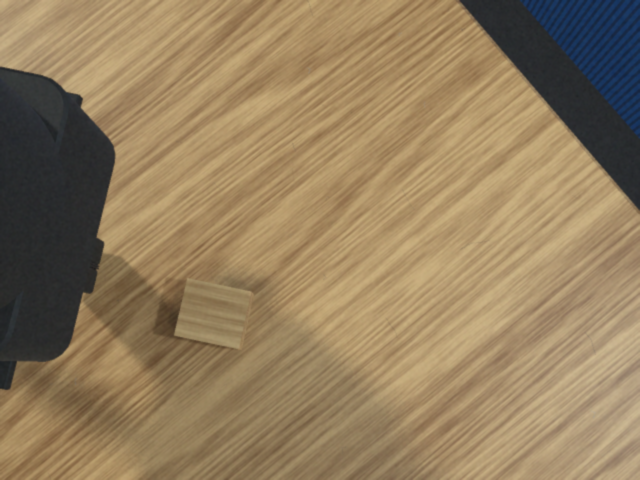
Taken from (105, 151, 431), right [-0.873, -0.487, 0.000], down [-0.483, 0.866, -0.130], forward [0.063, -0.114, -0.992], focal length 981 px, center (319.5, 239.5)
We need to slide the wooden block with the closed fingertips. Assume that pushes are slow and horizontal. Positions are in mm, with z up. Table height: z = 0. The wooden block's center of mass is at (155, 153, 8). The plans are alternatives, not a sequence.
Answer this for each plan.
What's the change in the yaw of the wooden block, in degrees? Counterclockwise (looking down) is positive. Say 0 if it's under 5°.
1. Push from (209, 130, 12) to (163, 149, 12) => 0
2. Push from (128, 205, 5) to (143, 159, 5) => 26
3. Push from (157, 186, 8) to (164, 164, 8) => -32
